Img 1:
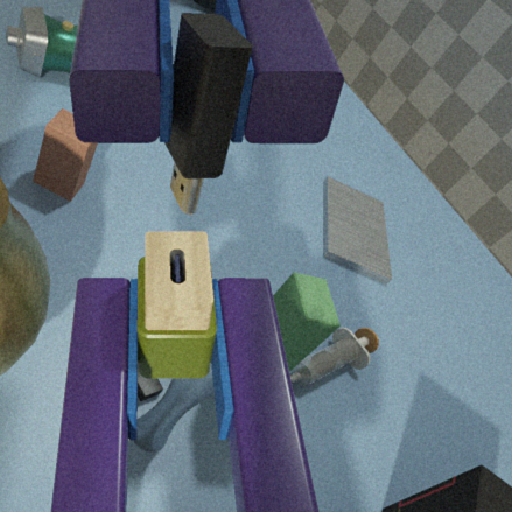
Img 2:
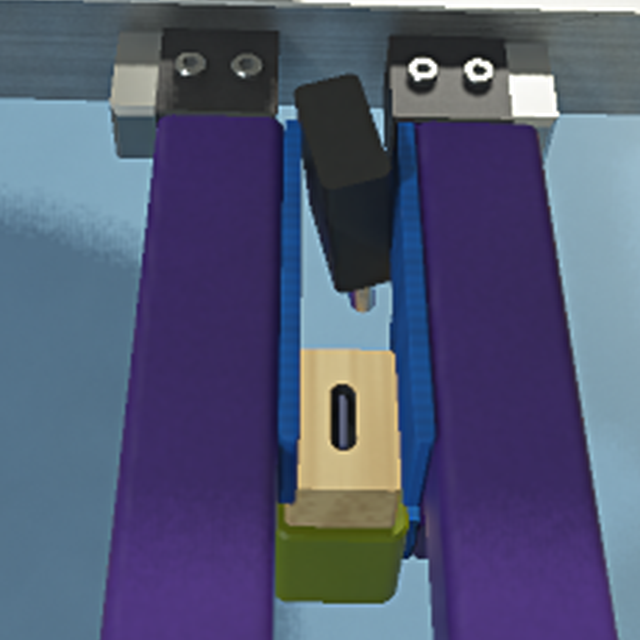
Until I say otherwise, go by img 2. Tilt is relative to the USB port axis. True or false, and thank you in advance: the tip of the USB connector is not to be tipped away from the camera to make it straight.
True

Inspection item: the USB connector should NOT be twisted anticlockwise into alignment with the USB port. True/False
True

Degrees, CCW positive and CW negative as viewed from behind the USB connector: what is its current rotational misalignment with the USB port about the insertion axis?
14°

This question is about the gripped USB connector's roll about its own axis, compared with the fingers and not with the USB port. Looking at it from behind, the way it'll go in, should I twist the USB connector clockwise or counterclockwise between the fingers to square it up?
clockwise

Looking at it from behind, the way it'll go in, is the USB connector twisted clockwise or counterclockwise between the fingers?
counterclockwise

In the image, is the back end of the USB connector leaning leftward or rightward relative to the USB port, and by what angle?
Leftward, 6°

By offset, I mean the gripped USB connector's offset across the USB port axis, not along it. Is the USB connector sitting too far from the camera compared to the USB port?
Yes

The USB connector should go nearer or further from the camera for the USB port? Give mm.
Nearer, 3.7 mm.

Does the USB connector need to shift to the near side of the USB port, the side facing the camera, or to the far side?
near
